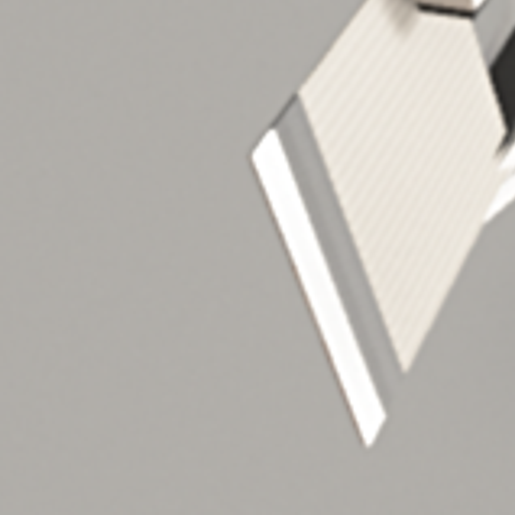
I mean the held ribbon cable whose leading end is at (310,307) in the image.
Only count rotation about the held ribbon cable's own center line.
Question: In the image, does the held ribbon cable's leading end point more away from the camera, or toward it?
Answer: Toward
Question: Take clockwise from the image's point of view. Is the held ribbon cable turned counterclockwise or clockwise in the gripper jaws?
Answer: Counterclockwise
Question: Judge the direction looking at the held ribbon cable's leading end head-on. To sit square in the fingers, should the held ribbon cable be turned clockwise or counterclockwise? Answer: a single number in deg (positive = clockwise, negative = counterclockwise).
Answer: 17
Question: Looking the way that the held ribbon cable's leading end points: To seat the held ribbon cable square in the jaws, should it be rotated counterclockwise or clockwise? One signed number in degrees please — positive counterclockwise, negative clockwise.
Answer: 17
